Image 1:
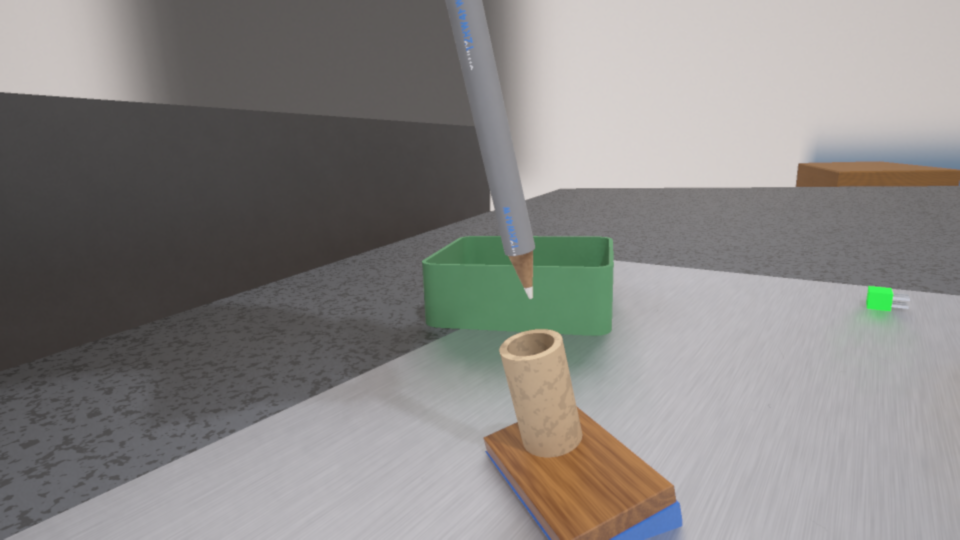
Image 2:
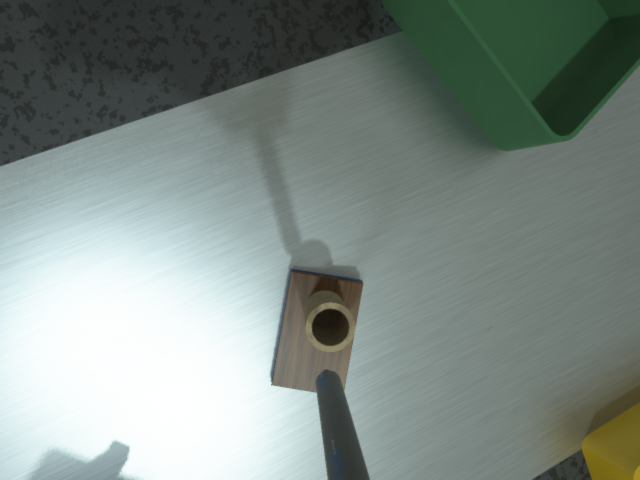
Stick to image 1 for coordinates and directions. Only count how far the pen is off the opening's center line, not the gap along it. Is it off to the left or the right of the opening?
right
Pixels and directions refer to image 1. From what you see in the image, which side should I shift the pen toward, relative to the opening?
The left
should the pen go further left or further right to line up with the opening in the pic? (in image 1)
further left
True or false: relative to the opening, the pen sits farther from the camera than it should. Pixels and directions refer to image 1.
False
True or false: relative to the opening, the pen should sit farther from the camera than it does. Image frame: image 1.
True
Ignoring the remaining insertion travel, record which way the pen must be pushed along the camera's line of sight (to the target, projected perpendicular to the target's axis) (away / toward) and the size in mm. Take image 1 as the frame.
Away, 11 mm
